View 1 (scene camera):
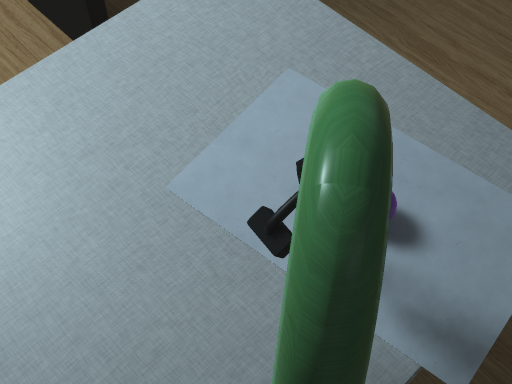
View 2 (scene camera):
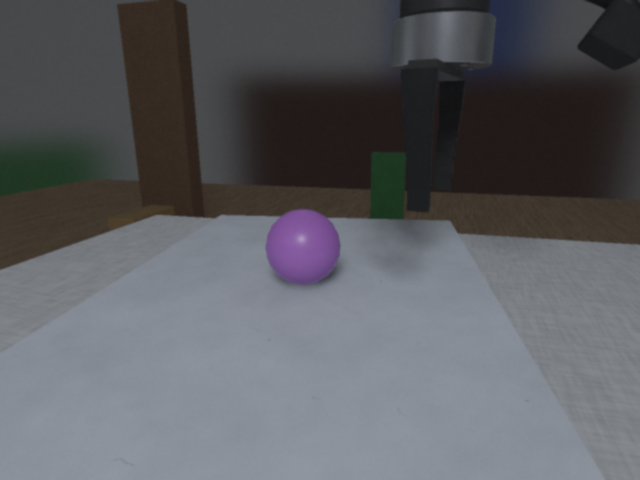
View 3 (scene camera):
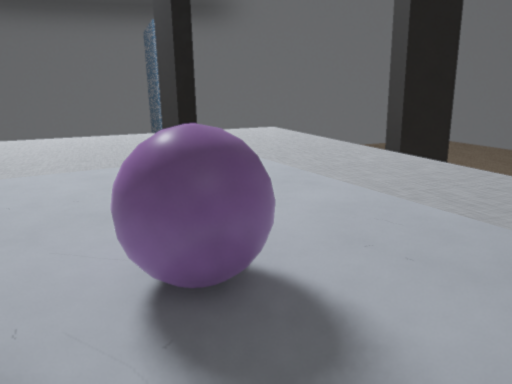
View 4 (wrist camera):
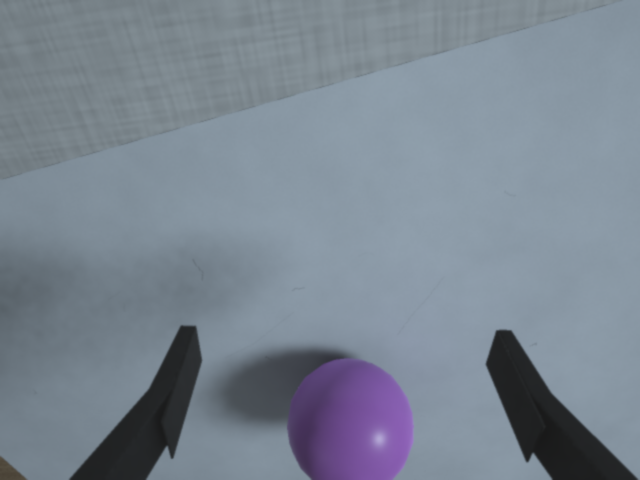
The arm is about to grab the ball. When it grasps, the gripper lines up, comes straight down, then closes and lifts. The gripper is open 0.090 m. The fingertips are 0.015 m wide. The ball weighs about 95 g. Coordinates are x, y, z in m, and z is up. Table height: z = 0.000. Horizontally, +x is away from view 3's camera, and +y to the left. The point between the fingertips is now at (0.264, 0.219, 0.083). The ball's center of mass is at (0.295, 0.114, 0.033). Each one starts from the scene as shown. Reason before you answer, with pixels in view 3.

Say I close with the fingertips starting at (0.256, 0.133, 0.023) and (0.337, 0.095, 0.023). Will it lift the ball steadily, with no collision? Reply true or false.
Open fingertips: (121, 267) and (244, 200)
Their height above the table: 0.023 m
Way in: clear.
The fingers overlap it by 0.044 m from their tips.
Width at the pads: 0.066 m
Once gripped, the pads press on it head-on.
Weight: about 95 g
Center of mass: (195, 205), 0.002 m horizontally from the middle of where it's gripped
The pads can hold that.
Answer: true

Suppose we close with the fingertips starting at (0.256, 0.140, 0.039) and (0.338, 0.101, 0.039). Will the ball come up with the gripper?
Open fingertips: (96, 224) and (230, 171)
Their height above the table: 0.039 m
Way in: clear.
The fingers overlap it by 0.028 m from their tips.
Width at the pads: 0.065 m
Once gripped, the pads press on it about 10° from head-on.
Weight: about 95 g
Center of mass: (195, 205), 0.007 m horizontally from the middle of where it's gripped
The pads can hold that.
Answer: Yes

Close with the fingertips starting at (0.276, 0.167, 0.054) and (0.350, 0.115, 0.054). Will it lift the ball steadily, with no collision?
Open fingertips: (38, 167) and (206, 139)
Their height above the table: 0.054 m
Way in: clear.
The fingers overlap it by 0.002 m from their tips.
They meet a corner or a slope.
That's too steep for friction to hold.
Answer: No

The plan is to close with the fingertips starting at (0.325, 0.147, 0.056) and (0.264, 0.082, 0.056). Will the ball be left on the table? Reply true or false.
Open fingertips: (132, 142) and (274, 163)
Their height above the table: 0.056 m
Way in: clear.
The fingers overlap it by 0.011 m from their tips.
They meet a corner or a slope.
That's too steep for friction to hold.
Answer: true
